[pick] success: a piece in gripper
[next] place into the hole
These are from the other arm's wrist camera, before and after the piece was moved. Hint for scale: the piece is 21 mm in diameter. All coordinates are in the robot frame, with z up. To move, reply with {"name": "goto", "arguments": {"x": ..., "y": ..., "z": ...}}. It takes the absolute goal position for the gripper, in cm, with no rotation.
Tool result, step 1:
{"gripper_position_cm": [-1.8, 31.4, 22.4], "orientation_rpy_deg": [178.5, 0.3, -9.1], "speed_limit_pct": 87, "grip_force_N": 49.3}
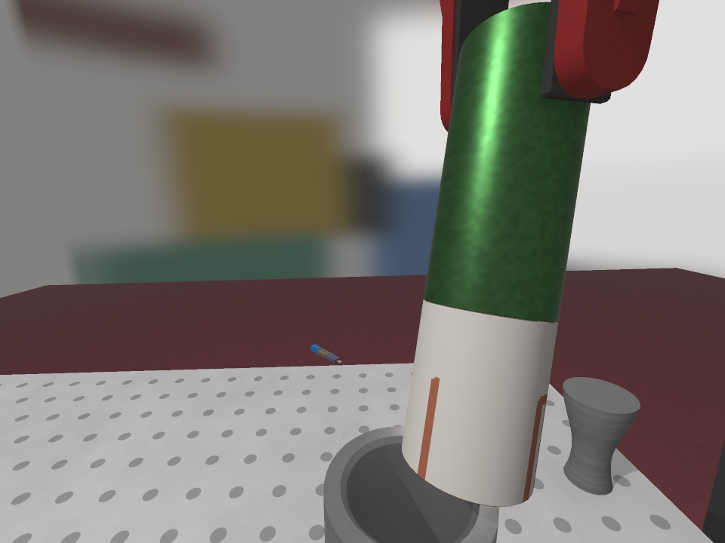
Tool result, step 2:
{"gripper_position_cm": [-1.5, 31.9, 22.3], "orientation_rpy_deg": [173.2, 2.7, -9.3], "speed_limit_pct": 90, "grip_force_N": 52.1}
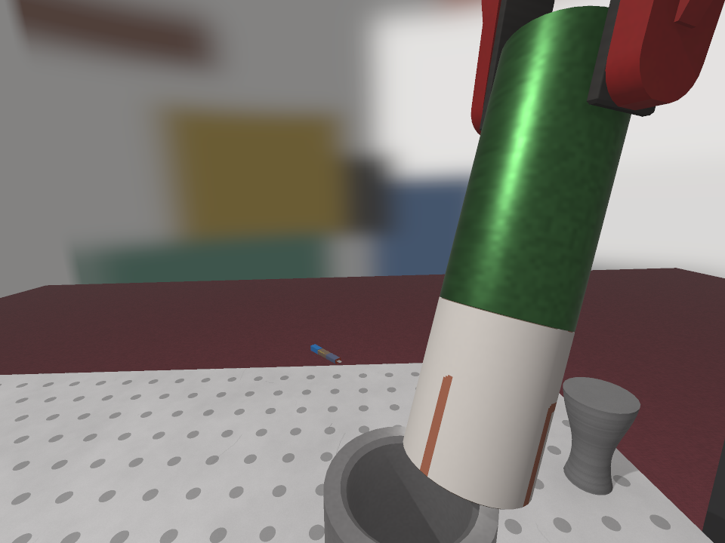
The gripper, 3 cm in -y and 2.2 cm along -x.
{"name": "goto", "arguments": {"x": -3.7, "y": 28.9, "z": 22.3}}
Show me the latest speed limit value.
90%
